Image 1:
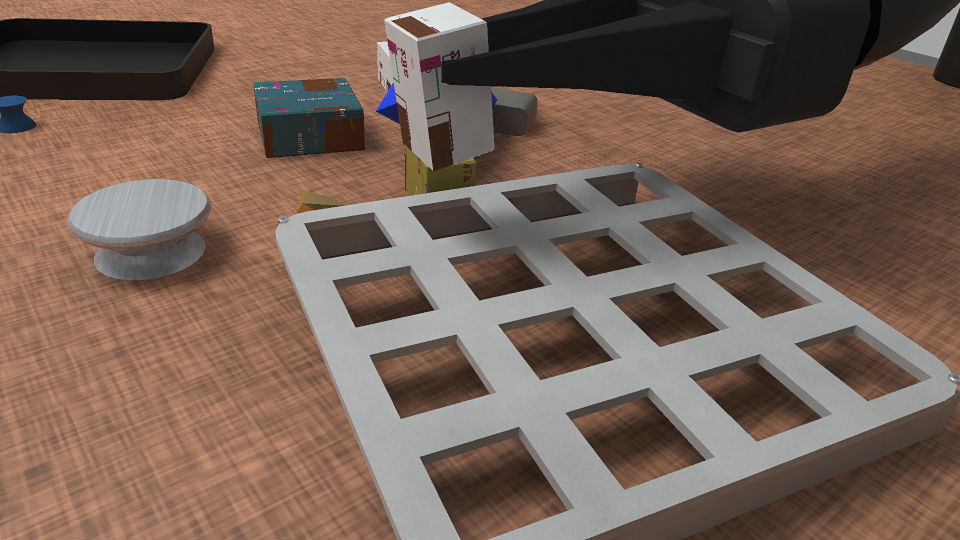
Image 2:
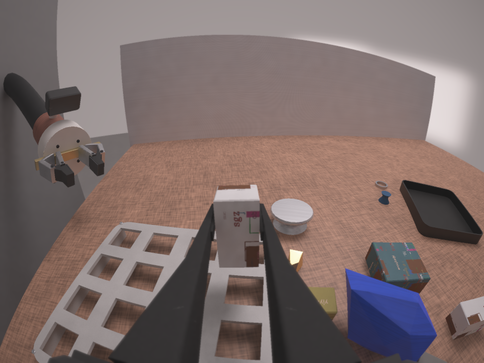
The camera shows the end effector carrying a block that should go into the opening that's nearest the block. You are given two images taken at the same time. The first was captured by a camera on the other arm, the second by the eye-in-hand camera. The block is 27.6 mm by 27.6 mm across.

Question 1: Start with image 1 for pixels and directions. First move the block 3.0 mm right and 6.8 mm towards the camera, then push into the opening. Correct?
No. That move goes the wrong way. Tilt the block's tail end 7 degrees right and 6 degrees away from the camera, pivoting on its leading end. Roll it 5 degrees clockwise, as seen from its tail end. Shift the block 3.0 mm right and 6.8 mm away from the camera. Then push it straight in.
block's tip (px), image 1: [448, 147]
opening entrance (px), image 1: [452, 217]
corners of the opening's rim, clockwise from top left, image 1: [407, 207], [470, 197], [499, 228], [432, 239]
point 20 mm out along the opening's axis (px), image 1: [454, 176]
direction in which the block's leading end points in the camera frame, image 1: [0.07, 0.78, 0.62]
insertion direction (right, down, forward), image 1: [-0.06, 0.84, 0.54]
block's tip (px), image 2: [239, 256]
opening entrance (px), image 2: [244, 289]
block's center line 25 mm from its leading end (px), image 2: [238, 228]
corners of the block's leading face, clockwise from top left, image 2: [223, 246], [255, 246], [257, 267], [220, 267]
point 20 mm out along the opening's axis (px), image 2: [245, 275]
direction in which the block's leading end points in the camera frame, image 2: [0.03, 0.95, 0.31]
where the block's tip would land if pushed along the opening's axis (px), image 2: [239, 284]
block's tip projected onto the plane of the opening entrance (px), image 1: [445, 224]
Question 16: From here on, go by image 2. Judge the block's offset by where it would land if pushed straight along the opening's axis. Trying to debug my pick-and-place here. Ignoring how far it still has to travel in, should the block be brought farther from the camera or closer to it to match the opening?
Closer
